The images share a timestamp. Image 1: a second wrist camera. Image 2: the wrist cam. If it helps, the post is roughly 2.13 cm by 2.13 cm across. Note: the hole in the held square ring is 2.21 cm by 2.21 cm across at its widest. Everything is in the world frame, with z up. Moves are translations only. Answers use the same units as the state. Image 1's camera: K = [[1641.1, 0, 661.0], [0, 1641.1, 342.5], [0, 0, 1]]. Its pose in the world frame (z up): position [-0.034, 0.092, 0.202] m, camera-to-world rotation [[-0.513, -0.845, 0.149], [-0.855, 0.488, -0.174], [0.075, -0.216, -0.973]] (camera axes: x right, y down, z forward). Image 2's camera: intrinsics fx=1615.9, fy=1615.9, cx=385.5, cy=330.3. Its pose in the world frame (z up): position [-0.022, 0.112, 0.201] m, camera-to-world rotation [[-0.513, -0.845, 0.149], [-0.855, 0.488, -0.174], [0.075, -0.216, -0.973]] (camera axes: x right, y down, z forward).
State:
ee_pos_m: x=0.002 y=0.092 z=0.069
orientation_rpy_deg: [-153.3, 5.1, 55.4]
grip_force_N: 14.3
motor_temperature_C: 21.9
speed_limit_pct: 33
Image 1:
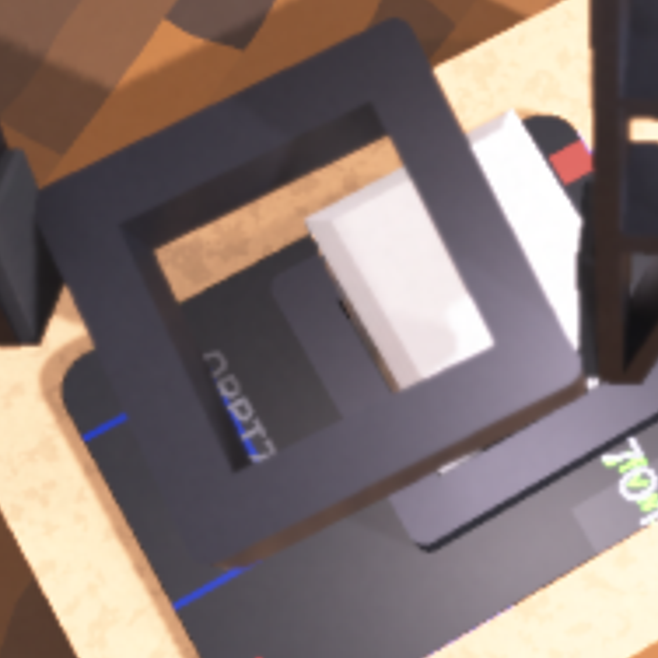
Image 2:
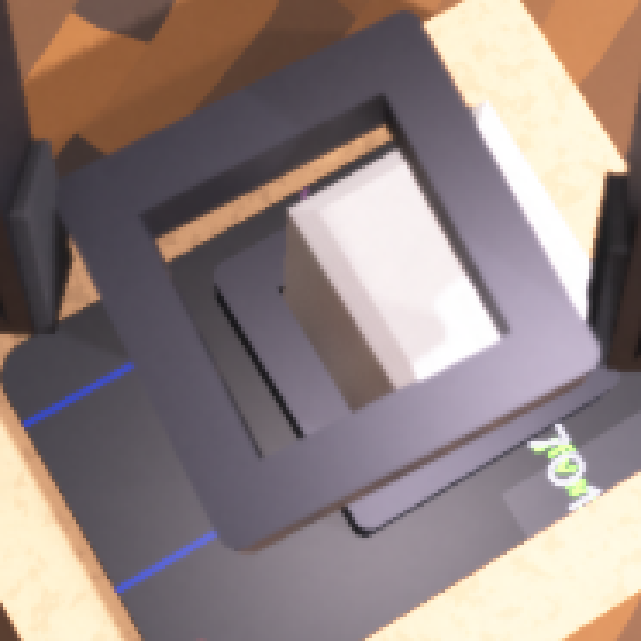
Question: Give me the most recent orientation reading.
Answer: [-153.3, 5.1, 55.4]

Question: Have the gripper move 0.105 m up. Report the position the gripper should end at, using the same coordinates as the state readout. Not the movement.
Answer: x=0.002 y=0.092 z=0.174
